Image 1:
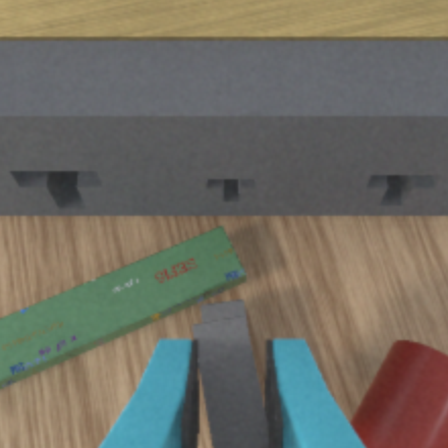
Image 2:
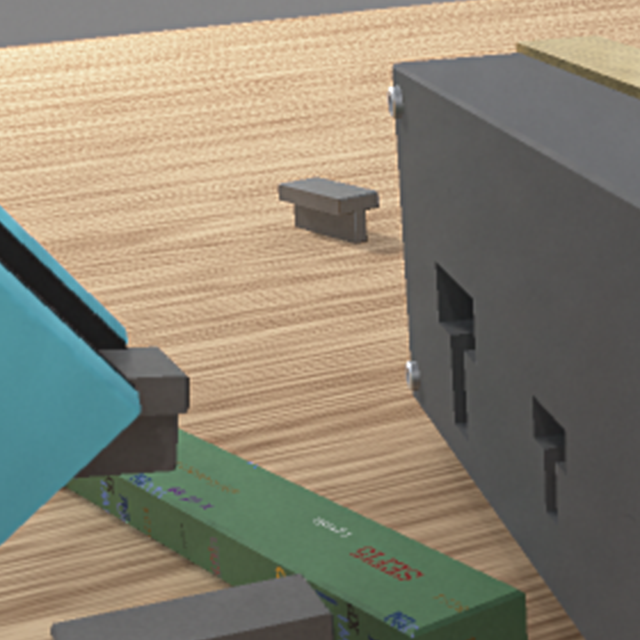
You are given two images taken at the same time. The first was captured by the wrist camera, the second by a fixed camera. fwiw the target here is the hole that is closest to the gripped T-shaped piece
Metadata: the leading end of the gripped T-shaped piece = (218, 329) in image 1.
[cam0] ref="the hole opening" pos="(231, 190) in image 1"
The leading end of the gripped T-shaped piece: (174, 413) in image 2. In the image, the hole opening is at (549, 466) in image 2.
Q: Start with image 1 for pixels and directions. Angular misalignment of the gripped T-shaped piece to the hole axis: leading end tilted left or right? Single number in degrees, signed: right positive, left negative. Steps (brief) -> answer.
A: Leading end at (218, 329)
20 mm back along its center line: (234, 409)
If it were straight, that would be at (218, 413)
The difference has a component of 16.0 px right
At about 4.32 px/mm, that's 16.0 / 4.32 = 3.7 mm
Its tail end leans asin(3.7 / 20) = 11° that way, so its leading end points left
Final answer: -11
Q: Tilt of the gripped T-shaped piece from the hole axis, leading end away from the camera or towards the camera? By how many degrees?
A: 8° away
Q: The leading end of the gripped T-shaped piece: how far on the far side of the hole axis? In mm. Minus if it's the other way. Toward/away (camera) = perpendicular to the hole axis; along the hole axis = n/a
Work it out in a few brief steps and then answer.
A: Image 1: leading end at (218, 329), hole at (231, 190)
Image 2: leading end at (174, 413), hole at (549, 466)
Let g be the gap along the axis, d the offset away from image 1's camera, and s the offset to the right in image 1
s ≈ -3.1 mm
In image 1 it looks 33.8 mm out along the axis: 0.89 g + 0.45 d = 33.8
In image 2 it looks -11.7 mm across the axis (down is positive): 0.93 d + 0.38 s = -11.7
Solving: g = 43.7 mm, d = -11.3 mm
Final answer: -11.3
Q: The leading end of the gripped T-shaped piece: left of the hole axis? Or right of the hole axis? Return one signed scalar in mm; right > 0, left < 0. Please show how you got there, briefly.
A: Leading end at (218, 329), hole at (231, 190)
Gap along the axis ≈ 43.7 mm
Pushed straight in, it lands at (220, 171)
Its miss has a component of 11.1 px left
Scale that way ≈ 3.59 px/mm
Offset = 11.1 / 3.59 = 3.1 mm
Final answer: -3.1
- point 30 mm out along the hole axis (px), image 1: (230, 290)
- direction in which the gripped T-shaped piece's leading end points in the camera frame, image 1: [-0.19, -0.85, 0.49]
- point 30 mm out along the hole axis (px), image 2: (304, 498)
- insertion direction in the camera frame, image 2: [0.97, -0.13, 0.19]
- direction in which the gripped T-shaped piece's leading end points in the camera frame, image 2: [0.91, -0.06, 0.40]
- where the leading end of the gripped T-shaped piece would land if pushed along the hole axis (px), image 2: (539, 369)
